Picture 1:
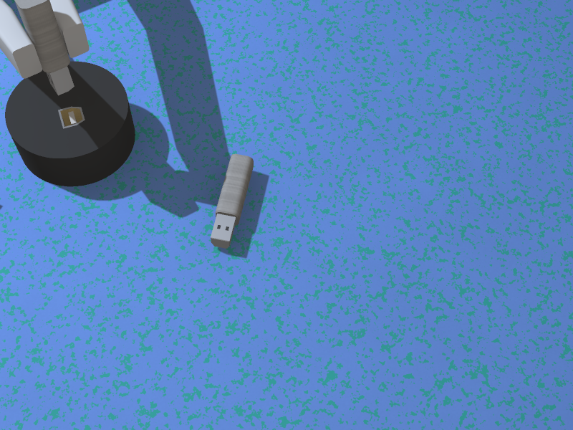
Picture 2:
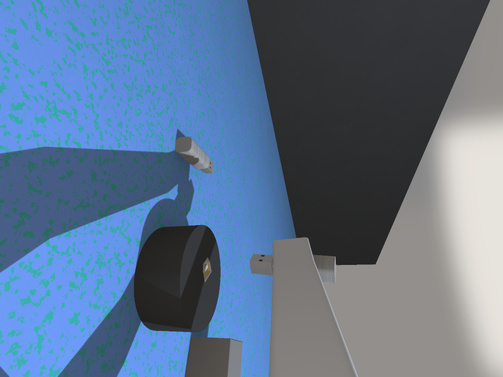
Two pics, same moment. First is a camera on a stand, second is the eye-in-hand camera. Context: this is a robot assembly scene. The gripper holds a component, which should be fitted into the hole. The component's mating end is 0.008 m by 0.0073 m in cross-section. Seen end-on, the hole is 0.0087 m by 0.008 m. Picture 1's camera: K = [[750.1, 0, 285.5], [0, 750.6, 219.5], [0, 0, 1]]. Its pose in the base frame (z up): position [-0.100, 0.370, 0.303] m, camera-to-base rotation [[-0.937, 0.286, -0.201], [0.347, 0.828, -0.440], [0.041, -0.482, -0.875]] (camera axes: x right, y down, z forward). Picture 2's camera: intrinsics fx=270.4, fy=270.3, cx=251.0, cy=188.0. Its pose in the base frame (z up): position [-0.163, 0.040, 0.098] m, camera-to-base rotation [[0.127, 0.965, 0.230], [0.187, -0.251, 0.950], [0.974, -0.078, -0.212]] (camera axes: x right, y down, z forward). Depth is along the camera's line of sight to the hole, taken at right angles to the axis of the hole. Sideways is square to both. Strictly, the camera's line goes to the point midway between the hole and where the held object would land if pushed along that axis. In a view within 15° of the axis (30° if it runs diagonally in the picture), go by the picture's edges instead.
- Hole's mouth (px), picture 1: (71, 116)
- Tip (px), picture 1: (63, 86)
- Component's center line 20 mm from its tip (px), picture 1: (48, 46)
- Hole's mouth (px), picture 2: (206, 268)
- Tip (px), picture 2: (252, 262)
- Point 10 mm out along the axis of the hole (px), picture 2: (224, 268)
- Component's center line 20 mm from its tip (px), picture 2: (290, 265)
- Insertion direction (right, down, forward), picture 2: [-0.97, 0.08, 0.21]
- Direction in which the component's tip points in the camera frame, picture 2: [-0.93, 0.02, 0.36]
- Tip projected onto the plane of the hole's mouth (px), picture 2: (209, 263)
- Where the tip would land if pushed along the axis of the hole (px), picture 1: (75, 123)
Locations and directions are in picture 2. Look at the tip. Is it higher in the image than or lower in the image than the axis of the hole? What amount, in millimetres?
3 mm higher
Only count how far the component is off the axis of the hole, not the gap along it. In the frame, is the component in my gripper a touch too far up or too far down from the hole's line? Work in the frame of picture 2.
up
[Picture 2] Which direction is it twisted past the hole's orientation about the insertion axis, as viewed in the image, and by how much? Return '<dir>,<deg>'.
counterclockwise,12.2
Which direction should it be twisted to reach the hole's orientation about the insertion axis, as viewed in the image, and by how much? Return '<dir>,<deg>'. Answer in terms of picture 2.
clockwise,12.2
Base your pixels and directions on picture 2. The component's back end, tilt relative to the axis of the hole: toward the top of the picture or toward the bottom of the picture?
Down
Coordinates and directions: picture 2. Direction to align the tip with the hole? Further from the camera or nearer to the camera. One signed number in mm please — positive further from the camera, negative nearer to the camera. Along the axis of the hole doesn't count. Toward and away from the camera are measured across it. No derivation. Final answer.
-3
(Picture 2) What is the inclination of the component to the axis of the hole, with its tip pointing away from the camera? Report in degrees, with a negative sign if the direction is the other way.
+7.8
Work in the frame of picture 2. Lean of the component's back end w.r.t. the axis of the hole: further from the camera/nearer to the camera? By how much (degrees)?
7.8° nearer
